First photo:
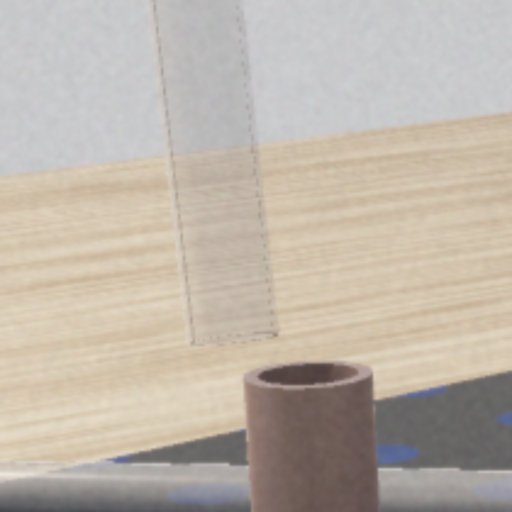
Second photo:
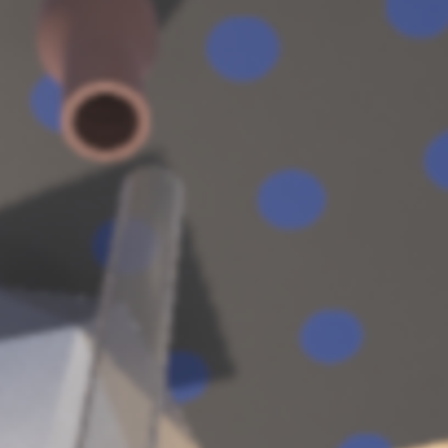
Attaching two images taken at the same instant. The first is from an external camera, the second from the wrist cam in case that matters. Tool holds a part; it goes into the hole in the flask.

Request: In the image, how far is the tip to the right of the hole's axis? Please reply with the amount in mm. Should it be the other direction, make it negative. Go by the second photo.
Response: 6.7
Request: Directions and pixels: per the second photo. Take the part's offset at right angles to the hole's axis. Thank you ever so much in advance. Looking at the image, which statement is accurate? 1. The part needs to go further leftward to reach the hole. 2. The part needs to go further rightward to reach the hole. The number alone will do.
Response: 1
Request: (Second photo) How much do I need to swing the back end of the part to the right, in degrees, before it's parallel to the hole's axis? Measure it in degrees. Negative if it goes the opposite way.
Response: 6.8
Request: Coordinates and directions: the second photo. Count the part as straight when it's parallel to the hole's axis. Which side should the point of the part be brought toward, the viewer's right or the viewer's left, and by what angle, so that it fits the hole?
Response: The viewer's left, 6.8°
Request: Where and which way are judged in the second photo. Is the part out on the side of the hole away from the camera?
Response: Yes
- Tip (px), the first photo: (233, 339)
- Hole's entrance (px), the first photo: (308, 374)
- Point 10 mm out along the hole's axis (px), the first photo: (303, 290)
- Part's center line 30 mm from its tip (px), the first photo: (203, 72)
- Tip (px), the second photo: (153, 192)
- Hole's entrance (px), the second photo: (105, 122)
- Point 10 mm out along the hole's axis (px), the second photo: (107, 142)
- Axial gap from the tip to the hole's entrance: 6.8 mm
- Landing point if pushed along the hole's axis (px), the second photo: (150, 177)
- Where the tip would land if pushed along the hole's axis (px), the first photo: (237, 397)
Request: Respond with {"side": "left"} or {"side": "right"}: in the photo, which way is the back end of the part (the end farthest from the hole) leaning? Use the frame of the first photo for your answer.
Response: {"side": "left"}
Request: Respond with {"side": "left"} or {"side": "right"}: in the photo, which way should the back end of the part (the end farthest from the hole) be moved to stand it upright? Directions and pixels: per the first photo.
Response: {"side": "right"}
